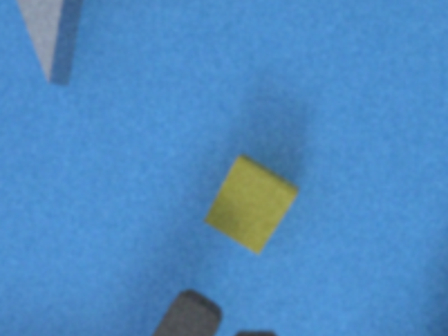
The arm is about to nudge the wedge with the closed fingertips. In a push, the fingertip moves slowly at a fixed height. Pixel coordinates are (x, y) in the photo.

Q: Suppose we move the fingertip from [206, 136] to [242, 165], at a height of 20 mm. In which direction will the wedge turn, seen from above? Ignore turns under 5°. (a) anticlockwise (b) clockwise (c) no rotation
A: b
